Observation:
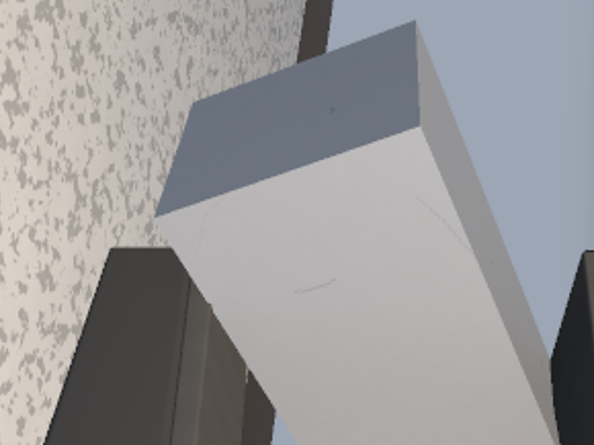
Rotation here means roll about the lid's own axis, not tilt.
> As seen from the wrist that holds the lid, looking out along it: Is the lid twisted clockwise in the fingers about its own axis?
no

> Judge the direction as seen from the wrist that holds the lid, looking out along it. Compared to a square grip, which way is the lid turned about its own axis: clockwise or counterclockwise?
counterclockwise

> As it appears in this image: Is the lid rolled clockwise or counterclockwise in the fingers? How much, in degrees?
21.4° counterclockwise
